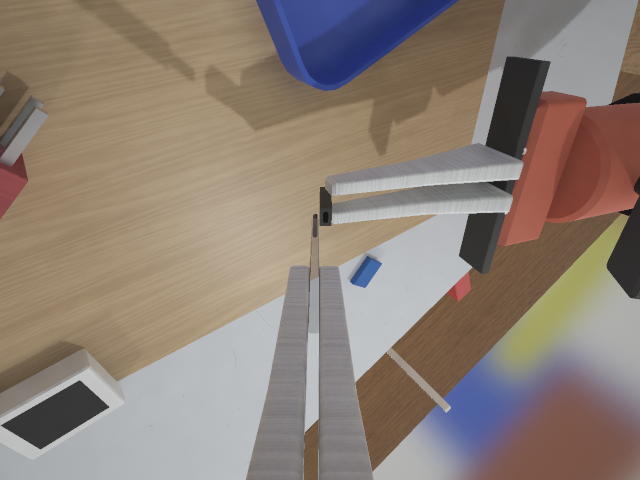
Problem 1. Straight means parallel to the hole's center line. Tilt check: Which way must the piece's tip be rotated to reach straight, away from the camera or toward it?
The tip must be rotated 4° toward the camera.
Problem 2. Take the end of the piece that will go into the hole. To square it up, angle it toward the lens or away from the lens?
Toward the lens
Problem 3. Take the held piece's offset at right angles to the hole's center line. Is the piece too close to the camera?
Yes.
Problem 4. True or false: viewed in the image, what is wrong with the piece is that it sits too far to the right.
False
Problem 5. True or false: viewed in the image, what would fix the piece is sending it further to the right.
True
